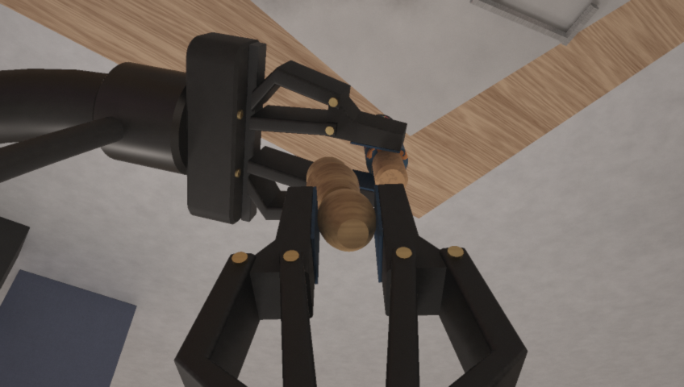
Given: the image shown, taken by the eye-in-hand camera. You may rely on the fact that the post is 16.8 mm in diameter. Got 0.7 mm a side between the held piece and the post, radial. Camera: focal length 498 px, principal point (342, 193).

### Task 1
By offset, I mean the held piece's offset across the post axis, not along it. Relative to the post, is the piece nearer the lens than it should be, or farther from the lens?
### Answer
Nearer

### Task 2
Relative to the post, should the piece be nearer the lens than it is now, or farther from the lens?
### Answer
Farther

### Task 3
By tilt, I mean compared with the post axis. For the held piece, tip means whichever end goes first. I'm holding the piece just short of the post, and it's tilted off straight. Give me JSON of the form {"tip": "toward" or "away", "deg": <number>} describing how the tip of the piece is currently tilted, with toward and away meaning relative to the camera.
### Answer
{"tip": "away", "deg": 10}

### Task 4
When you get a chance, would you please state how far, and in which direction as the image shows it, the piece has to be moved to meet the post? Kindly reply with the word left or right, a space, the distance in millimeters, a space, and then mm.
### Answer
right 31.5 mm

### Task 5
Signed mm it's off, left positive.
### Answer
31.5 mm

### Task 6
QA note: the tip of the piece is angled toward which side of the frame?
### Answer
Left

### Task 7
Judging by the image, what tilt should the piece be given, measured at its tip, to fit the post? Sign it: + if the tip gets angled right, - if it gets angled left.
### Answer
8°

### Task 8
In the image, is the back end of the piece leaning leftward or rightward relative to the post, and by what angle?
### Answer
Rightward, 8°
